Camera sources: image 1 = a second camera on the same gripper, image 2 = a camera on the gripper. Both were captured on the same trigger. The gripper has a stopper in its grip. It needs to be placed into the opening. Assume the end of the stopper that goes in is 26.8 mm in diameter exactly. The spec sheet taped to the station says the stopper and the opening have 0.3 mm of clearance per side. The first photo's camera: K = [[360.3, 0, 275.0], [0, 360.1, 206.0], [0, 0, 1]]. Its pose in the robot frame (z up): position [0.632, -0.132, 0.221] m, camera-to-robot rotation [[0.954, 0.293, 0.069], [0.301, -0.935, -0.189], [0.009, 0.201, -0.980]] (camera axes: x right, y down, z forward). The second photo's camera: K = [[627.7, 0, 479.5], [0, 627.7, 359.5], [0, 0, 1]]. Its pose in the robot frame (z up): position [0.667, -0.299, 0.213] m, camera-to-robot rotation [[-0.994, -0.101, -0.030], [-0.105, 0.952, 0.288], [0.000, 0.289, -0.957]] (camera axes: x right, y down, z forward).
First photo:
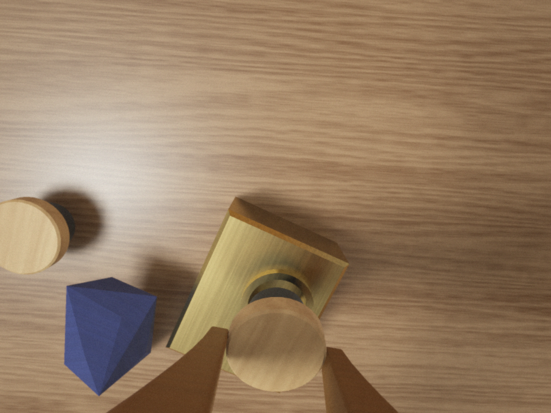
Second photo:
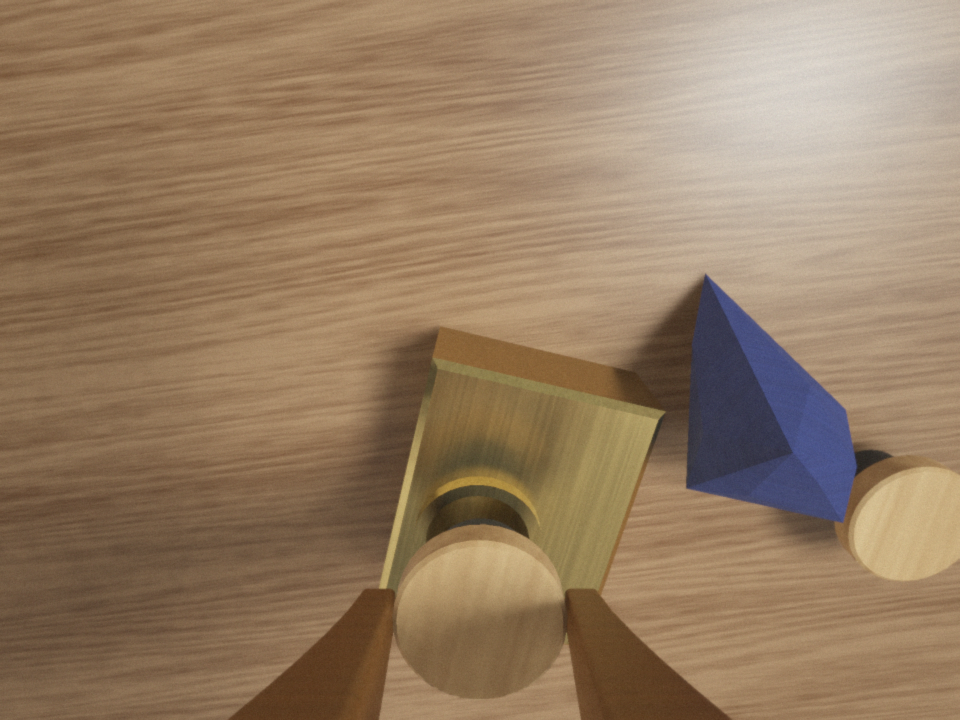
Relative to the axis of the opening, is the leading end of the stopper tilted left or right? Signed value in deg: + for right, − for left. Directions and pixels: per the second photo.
+1
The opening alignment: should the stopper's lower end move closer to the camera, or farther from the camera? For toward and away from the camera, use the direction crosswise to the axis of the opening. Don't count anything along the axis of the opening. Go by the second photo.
closer
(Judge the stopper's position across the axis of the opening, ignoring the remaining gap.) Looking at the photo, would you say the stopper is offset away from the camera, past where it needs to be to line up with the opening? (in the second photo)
Yes
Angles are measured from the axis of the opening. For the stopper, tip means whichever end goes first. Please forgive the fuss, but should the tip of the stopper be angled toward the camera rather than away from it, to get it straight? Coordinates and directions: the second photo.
Yes
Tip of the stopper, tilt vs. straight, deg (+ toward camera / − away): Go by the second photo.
-7°
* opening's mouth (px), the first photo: (277, 307)
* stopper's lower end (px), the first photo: (276, 312)
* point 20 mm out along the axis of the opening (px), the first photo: (277, 331)
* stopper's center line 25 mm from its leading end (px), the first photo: (276, 353)
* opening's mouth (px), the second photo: (477, 542)
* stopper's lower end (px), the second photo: (480, 565)
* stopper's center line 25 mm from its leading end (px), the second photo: (479, 623)
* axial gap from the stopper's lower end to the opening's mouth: 8 mm
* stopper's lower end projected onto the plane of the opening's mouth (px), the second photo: (480, 547)
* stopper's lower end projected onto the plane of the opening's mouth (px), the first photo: (276, 304)
